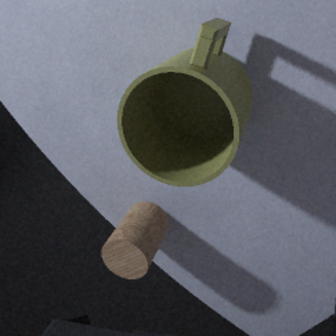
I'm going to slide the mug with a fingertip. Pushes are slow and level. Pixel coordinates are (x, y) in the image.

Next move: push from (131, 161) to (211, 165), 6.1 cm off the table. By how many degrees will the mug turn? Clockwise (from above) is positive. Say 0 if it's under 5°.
-38
